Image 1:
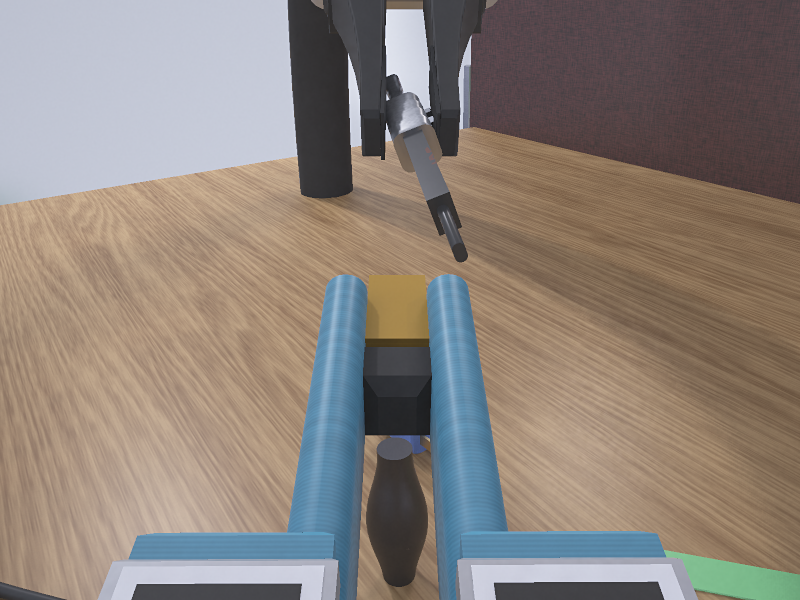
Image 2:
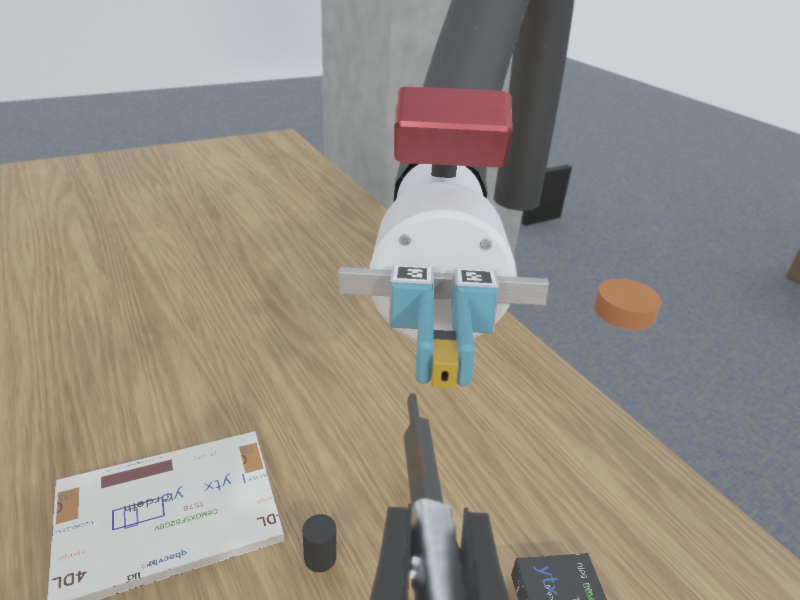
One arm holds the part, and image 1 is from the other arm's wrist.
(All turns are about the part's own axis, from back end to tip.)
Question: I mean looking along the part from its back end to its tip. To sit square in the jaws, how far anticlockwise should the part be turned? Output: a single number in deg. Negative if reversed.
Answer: 20
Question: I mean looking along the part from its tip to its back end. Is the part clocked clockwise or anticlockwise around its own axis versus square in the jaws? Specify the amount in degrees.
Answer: anticlockwise, 20°
